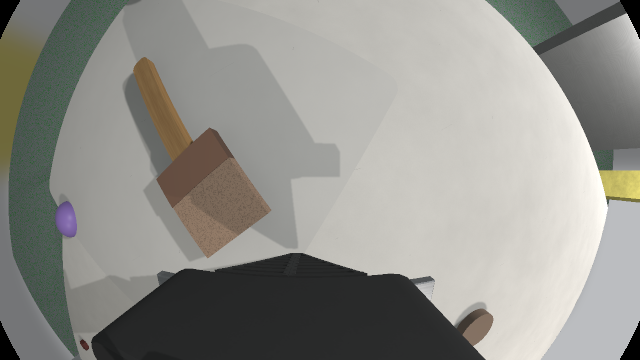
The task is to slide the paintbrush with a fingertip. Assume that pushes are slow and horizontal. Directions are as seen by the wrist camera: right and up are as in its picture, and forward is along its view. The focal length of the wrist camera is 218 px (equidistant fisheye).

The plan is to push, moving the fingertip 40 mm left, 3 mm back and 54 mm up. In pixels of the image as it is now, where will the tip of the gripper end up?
(238, 177)

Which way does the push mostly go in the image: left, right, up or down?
up

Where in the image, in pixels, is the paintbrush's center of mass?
(186, 158)

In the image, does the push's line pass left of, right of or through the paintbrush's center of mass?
Right of it

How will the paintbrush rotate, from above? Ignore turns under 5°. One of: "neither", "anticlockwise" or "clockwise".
anticlockwise
